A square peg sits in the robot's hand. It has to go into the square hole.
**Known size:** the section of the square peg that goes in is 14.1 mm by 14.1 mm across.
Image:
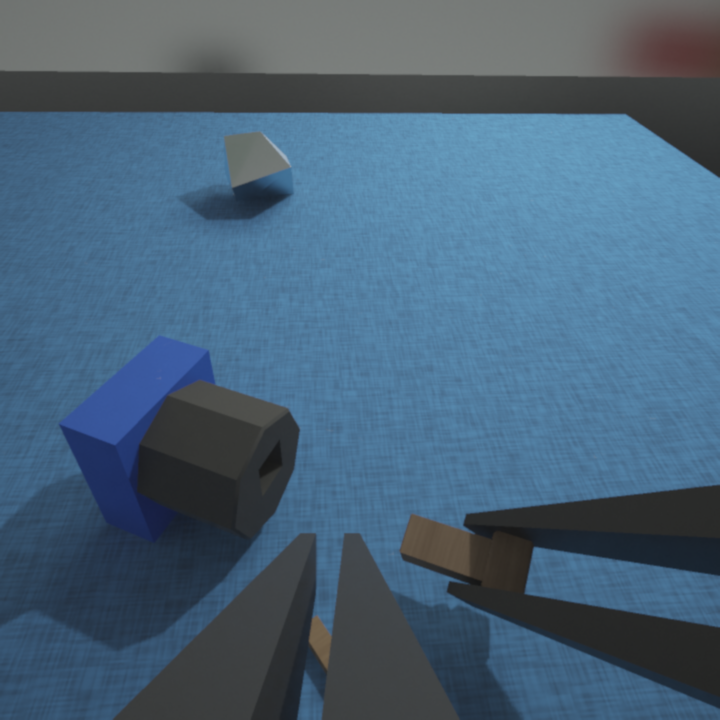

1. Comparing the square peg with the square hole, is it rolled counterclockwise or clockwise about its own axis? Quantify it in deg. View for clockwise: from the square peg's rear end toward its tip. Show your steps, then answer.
Across its tip, its midline runs from (400, 554) to (411, 519)
Matched to the square hole, that would run from (400, 552) to (411, 522)
So it's rolled about 20° counterclockwise
=> 20° counterclockwise

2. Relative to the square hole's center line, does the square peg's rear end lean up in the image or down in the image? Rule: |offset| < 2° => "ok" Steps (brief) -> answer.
Tip at (406, 536)
30 mm back along its center line: (488, 564)
If it were straight, that would be at (487, 566)
The difference has a component of 2.1 px up in the image
At about 2.99 px/mm, that's 2.1 / 2.99 = 0.7 mm
Its rear end leans asin(0.7 / 30) = 1° that way, so its tip points down in the image
=> ok

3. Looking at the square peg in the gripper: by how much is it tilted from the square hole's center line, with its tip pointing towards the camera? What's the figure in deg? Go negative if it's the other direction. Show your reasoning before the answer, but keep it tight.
If it were straight, the square peg would be seen about 84° from end-on
It's seen about 83° from end-on
Its rear end leans 84 - 83 = 1° closer to the camera, so its tip points farther from the camera
=> -1

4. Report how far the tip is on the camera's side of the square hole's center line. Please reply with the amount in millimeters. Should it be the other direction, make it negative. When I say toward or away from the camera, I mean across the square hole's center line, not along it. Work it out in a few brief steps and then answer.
Tip at (406, 536), square hole at (271, 467)
Gap along the axis ≈ 55.5 mm
Pushed straight in, it lands at (271, 487)
Its miss has a component of 7.7 px farther from the camera
Scale that way ≈ 0.91 px/mm
Offset = 7.7 / 0.91 = 8.5 mm
=> -8.5

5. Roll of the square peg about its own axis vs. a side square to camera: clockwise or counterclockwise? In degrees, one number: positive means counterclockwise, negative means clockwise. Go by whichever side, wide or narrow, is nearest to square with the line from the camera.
-12
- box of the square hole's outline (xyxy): [258, 438, 282, 496]
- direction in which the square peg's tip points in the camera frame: [-0.93, -0.23, 0.29]
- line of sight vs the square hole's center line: 69°
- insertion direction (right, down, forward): [-0.93, -0.26, 0.27]
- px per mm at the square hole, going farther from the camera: 0.9
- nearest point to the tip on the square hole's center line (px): (409, 517)
